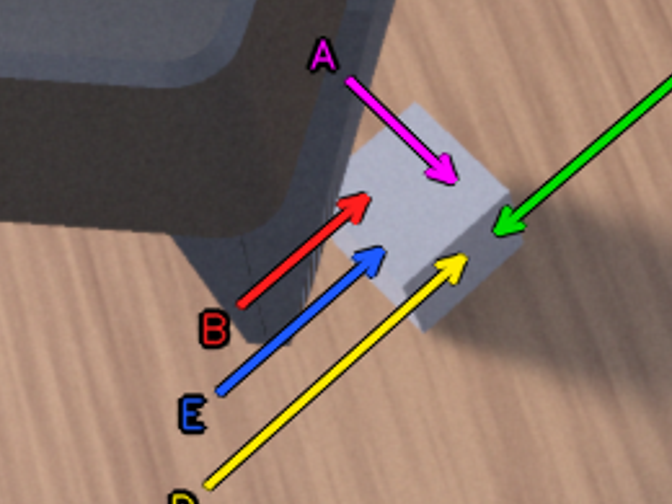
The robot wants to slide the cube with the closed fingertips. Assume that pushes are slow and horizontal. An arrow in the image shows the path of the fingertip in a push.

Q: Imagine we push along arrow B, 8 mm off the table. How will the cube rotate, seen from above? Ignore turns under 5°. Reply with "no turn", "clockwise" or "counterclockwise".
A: clockwise
